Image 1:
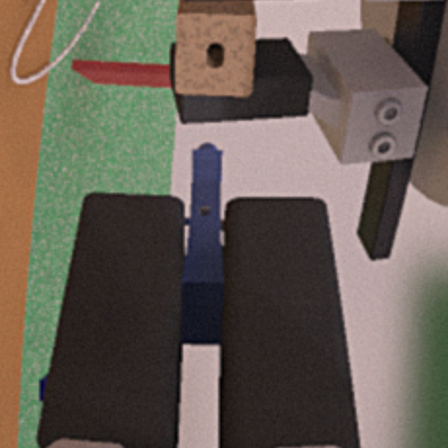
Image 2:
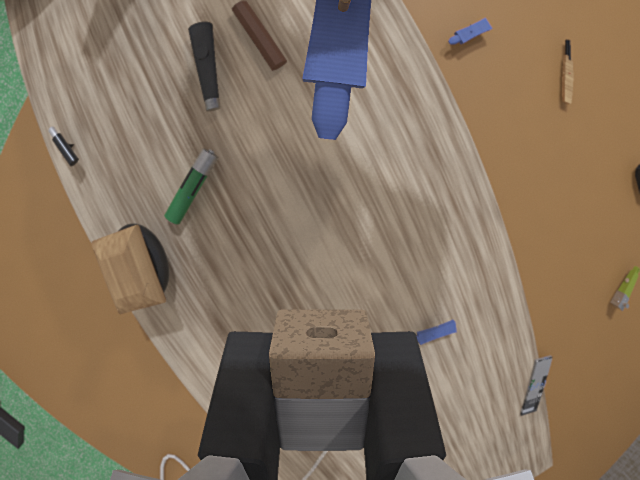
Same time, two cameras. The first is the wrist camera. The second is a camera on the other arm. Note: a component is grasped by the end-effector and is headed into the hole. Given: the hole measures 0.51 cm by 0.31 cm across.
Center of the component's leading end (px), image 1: [207, 150]
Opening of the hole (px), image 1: [215, 56]
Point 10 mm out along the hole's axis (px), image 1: [215, 83]
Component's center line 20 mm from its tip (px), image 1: [204, 234]
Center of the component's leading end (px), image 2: [327, 138]
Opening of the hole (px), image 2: [321, 332]
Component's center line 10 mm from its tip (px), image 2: [335, 66]
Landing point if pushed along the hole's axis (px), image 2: [326, 328]
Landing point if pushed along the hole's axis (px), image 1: [209, 52]

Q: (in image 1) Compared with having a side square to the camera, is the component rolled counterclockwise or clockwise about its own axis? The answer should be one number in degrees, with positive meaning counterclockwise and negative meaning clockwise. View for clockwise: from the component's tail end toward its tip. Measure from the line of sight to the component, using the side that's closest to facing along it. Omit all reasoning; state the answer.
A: 0

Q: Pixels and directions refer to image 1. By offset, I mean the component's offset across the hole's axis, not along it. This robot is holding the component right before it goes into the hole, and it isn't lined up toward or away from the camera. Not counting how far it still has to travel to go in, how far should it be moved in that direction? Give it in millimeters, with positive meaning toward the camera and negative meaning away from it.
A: -0.7 mm

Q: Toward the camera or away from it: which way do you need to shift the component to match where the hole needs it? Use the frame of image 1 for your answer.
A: Away

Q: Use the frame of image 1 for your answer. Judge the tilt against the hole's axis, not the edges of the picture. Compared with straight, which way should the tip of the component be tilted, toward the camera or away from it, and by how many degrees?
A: Toward the camera, 6°

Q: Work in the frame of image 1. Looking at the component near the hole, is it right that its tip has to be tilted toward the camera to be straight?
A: Yes

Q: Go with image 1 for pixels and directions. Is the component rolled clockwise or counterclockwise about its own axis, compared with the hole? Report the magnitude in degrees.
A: 1° counterclockwise
